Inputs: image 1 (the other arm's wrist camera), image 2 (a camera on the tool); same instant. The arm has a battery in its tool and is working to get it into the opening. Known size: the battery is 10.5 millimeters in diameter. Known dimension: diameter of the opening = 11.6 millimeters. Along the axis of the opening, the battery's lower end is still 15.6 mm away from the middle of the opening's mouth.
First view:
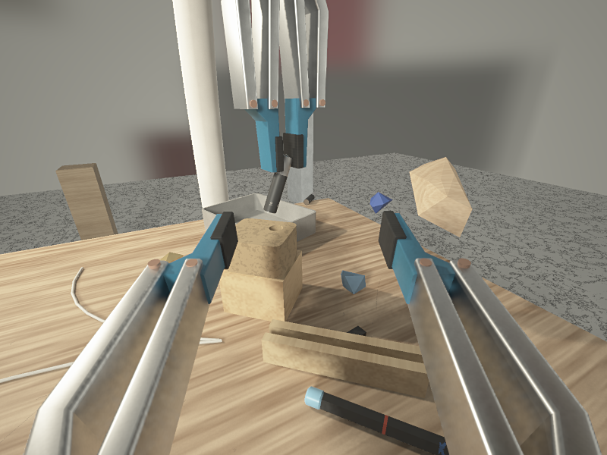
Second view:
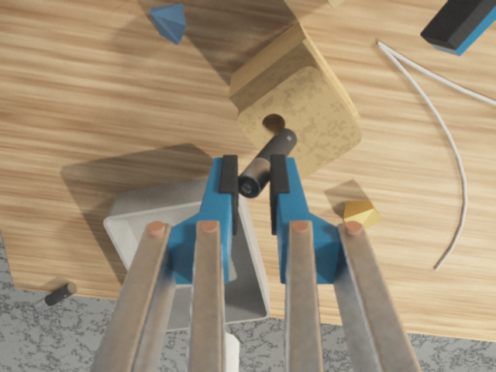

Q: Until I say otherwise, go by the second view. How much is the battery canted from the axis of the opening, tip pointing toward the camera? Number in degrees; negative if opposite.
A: -4
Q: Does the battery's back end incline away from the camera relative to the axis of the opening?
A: no
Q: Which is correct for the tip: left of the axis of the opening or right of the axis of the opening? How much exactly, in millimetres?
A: right, 5.2 mm
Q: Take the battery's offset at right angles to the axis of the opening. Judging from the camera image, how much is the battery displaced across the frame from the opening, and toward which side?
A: 5.2 mm toward the right
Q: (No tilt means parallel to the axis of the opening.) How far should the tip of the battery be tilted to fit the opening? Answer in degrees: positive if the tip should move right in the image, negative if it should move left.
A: -23°
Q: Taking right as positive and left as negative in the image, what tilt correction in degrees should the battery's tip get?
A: -23°
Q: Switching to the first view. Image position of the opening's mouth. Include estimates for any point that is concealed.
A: x=276, y=227
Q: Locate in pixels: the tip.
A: x=269, y=211
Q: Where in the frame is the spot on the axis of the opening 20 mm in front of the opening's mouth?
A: x=274, y=204
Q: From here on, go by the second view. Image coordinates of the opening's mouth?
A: x=273, y=124
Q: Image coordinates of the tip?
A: x=286, y=138
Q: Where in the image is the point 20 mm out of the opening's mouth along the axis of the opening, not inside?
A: x=275, y=143
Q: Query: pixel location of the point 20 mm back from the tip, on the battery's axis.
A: x=270, y=158
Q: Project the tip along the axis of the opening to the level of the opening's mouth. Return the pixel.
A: x=284, y=123
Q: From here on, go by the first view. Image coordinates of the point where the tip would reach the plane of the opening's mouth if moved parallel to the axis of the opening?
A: x=270, y=229
